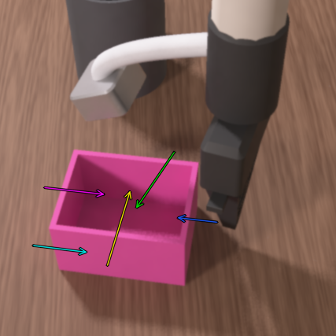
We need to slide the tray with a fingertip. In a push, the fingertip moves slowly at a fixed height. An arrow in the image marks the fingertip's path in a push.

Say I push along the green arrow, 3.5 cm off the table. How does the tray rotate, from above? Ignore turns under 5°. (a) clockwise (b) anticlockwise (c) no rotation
a
